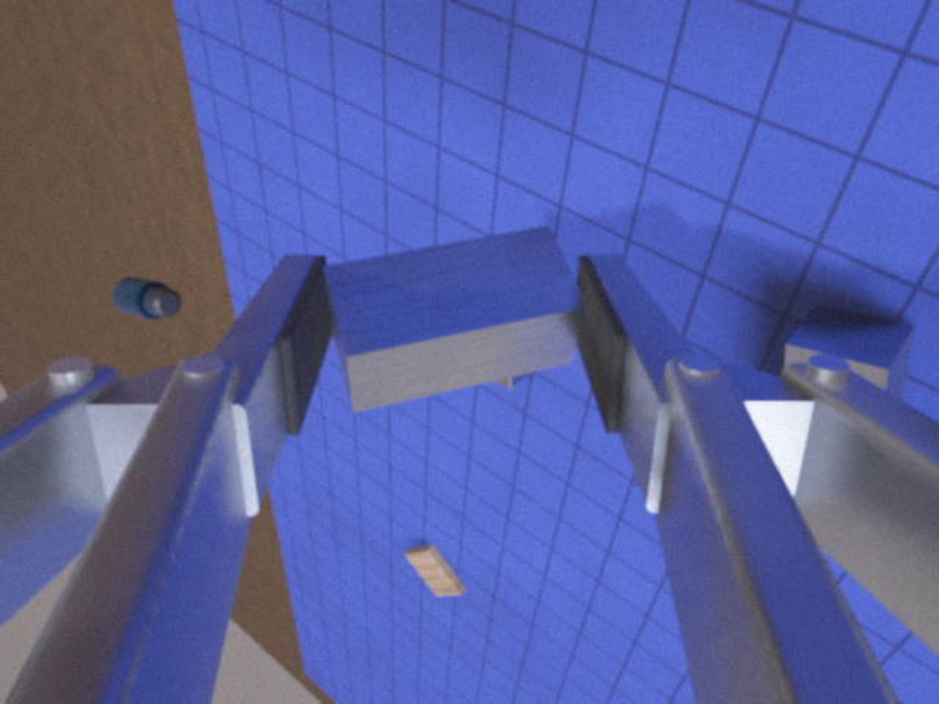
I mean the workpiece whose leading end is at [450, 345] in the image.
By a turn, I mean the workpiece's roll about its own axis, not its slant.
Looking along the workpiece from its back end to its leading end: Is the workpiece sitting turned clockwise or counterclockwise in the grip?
Counterclockwise
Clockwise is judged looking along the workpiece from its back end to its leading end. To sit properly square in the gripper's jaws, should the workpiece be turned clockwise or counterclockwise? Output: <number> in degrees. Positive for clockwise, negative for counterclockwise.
+16
